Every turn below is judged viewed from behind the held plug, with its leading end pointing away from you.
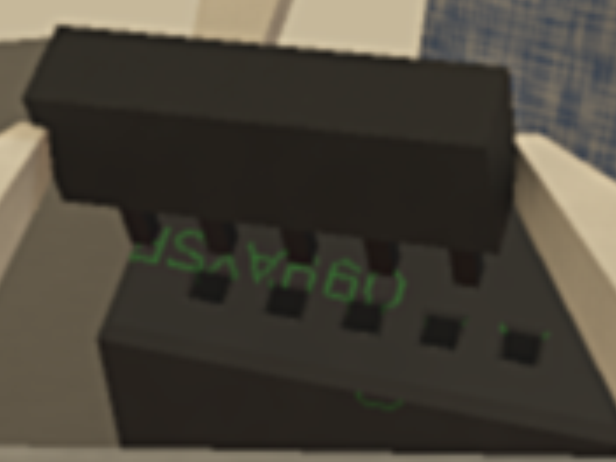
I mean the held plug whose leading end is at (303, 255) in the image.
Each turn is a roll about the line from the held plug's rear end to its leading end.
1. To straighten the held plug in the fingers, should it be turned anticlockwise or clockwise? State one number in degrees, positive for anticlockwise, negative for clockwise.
15.4
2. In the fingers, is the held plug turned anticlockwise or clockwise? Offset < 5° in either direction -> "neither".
clockwise
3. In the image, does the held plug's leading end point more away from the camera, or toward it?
away
